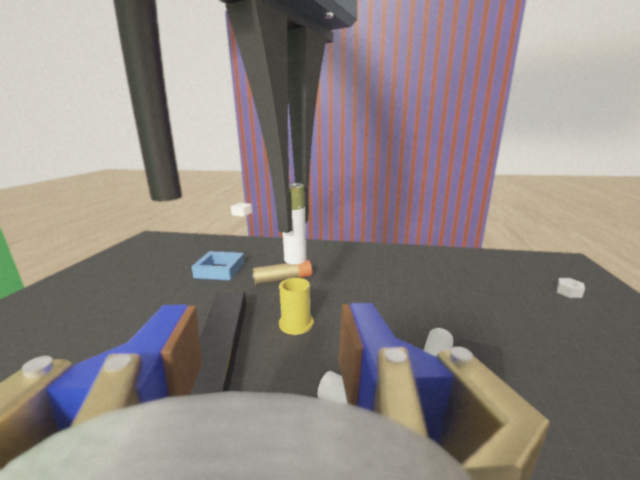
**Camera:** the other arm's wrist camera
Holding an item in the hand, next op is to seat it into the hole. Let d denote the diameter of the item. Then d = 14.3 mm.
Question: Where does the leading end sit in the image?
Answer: [295, 259]
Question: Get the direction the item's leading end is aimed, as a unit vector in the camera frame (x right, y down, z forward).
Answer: [0.01, 0.92, 0.40]
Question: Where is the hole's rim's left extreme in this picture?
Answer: [282, 285]
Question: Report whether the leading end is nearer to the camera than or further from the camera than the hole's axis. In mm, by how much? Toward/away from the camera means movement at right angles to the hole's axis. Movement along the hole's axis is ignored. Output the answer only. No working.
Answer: 4 mm further
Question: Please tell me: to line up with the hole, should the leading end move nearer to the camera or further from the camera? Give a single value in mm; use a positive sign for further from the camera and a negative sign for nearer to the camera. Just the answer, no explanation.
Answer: -4
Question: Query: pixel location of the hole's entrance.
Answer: [294, 284]
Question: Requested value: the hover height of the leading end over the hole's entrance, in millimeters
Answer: 17
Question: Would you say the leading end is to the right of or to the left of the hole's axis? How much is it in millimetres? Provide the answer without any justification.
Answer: 2 mm right
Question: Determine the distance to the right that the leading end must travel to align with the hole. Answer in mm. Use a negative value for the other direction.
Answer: -2
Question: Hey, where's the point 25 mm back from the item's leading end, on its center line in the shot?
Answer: [293, 224]
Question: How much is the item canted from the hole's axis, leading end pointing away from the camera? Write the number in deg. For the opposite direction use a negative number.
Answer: 2
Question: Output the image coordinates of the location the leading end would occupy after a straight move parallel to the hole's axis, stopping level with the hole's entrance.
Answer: [296, 282]
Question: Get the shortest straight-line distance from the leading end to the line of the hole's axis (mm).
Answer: 4
